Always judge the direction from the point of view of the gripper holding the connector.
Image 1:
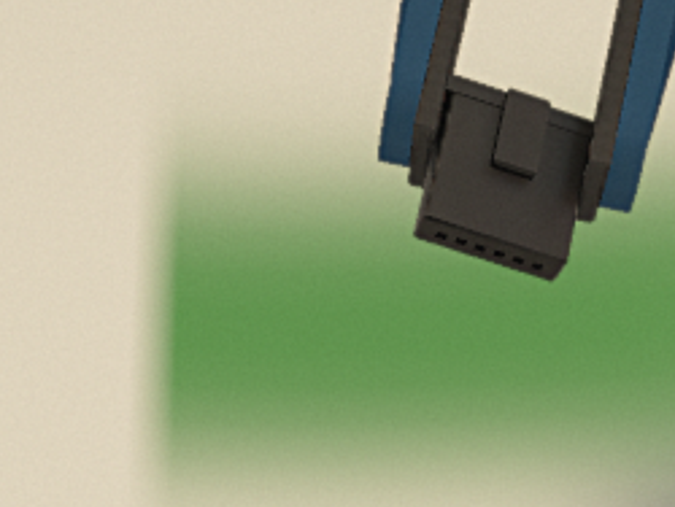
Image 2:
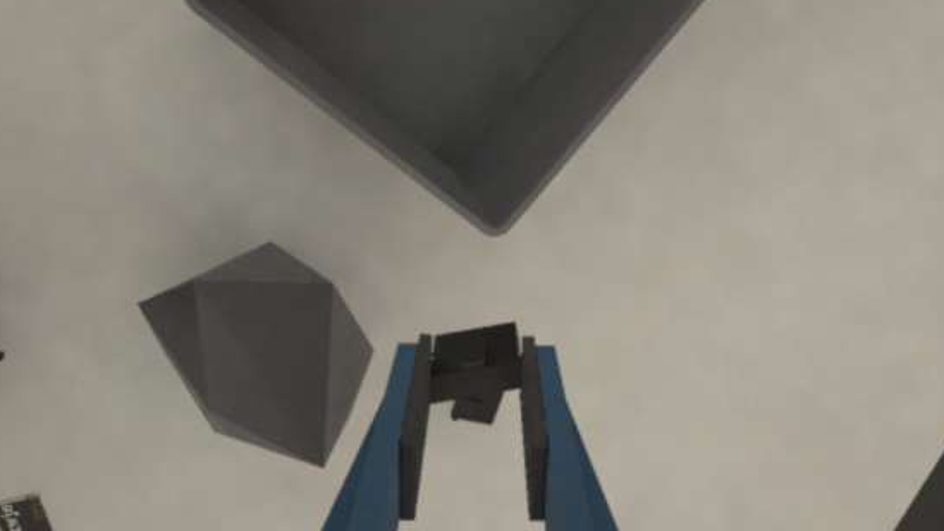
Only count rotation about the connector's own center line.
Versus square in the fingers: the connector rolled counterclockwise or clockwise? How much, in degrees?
counterclockwise, 12°

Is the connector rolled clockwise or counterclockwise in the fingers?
counterclockwise
